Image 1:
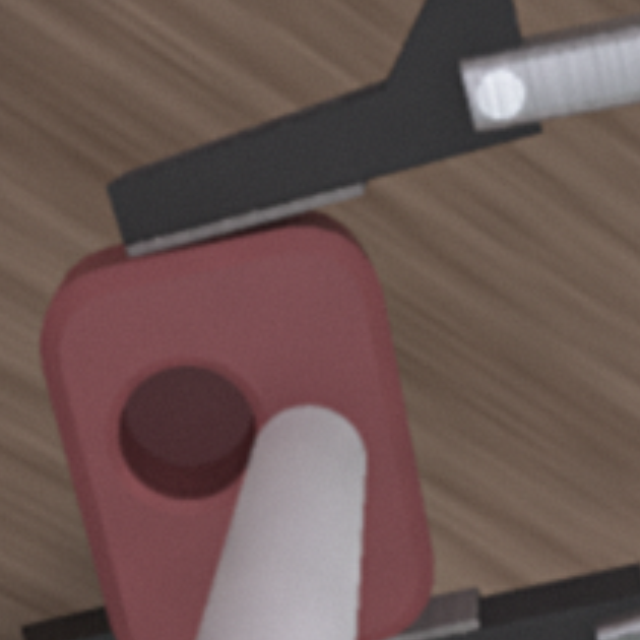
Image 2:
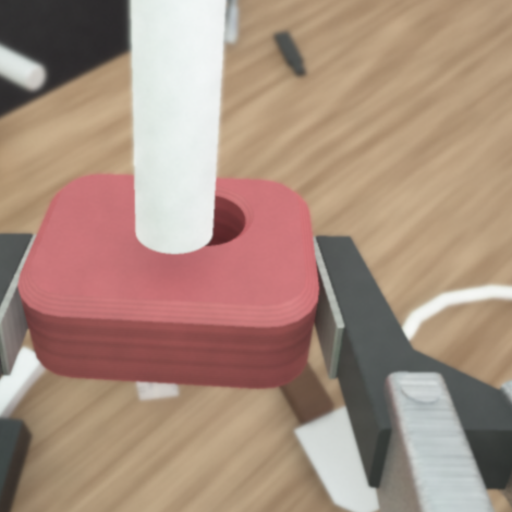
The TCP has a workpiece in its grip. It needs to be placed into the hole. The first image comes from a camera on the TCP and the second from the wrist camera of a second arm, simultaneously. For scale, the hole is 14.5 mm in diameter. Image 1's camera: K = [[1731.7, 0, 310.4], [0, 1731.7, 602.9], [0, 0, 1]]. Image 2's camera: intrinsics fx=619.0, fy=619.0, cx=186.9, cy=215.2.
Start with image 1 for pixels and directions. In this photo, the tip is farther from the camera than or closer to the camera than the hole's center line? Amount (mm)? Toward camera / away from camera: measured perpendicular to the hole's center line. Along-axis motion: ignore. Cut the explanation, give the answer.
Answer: farther, 2 mm

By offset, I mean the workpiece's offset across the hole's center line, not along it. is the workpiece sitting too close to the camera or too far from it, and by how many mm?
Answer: too far from the camera, 2 mm

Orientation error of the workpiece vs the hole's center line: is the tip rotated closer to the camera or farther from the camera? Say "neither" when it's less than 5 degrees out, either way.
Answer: neither

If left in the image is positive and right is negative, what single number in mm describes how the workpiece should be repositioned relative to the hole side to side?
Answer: +12 mm

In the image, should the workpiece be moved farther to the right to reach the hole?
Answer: No

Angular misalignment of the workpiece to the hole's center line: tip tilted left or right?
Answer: right

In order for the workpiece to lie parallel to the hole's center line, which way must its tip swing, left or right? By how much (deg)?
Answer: left, 6 degrees
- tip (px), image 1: [308, 461]
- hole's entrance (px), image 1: [187, 437]
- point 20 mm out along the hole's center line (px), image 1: [185, 492]
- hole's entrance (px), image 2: [203, 213]
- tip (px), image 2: [174, 231]
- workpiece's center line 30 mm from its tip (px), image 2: [177, 30]
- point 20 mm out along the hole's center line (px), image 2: [203, 108]
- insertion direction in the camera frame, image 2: [0.01, 0.79, 0.62]
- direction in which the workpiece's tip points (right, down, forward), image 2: [-0.03, 0.84, 0.54]
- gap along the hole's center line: 6 mm
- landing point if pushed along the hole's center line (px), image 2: [175, 259]
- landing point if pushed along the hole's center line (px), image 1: [305, 446]

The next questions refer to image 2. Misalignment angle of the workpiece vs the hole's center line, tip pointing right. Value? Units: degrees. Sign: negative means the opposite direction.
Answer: -2

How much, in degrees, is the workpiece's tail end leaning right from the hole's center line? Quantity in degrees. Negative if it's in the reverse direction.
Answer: 2
